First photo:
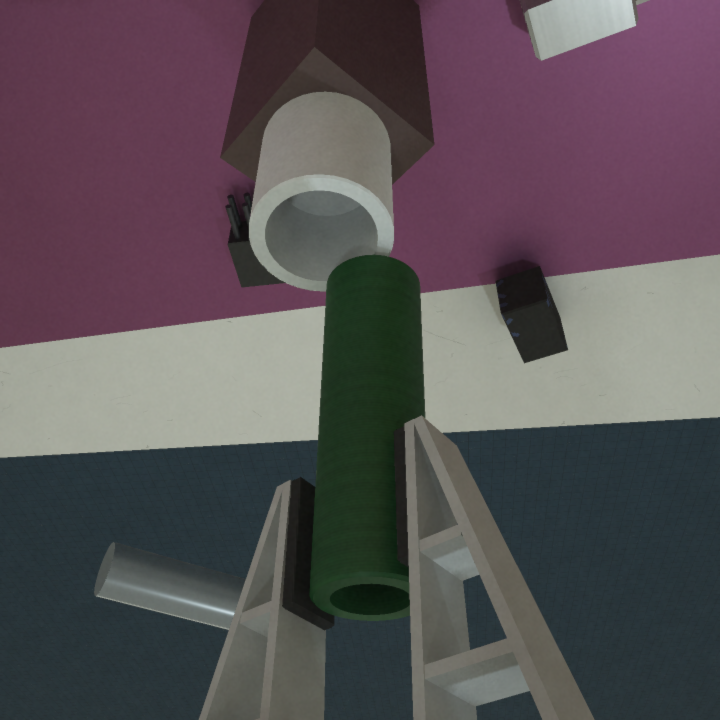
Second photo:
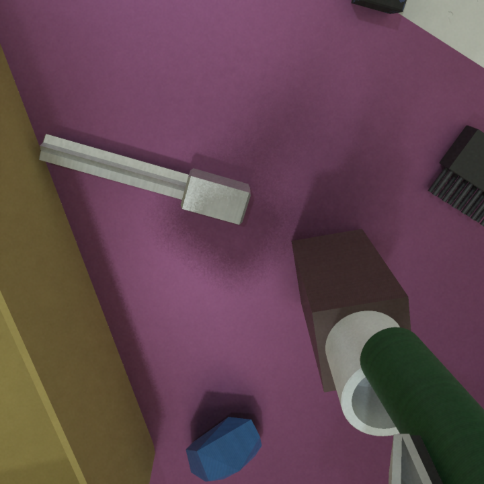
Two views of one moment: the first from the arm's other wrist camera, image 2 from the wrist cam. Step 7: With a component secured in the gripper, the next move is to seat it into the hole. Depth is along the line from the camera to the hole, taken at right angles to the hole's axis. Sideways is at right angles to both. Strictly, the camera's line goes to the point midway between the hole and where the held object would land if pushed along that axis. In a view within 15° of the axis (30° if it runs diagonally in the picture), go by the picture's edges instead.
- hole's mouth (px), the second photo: (387, 399)

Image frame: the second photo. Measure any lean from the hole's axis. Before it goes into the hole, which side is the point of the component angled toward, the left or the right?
It's angled toward the left.

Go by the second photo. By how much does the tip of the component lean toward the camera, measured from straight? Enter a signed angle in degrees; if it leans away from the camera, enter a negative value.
-2°

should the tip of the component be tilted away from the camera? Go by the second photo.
no
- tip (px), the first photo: (373, 288)
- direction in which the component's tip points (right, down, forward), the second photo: [-0.10, -0.28, 0.96]
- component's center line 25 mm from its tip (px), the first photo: (372, 396)
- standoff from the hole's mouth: 1 mm
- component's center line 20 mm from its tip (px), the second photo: (421, 397)
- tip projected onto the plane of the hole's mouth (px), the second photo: (390, 354)
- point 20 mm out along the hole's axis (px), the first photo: (317, 314)

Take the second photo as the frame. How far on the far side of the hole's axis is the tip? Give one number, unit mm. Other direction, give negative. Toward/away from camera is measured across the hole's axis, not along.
-13
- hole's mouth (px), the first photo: (321, 238)
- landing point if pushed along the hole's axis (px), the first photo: (373, 284)
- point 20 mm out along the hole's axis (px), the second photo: (408, 448)
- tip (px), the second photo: (391, 357)
